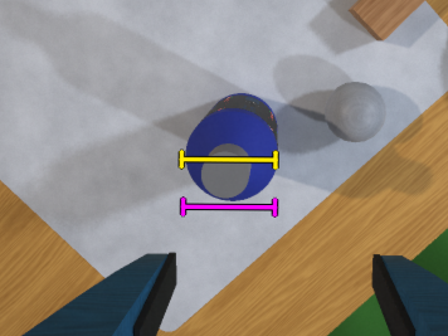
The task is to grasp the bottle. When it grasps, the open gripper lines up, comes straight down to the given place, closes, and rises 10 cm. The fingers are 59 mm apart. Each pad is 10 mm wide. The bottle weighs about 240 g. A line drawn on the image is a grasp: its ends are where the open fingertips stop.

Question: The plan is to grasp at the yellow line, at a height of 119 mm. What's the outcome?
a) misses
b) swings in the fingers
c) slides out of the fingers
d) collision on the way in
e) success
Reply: e
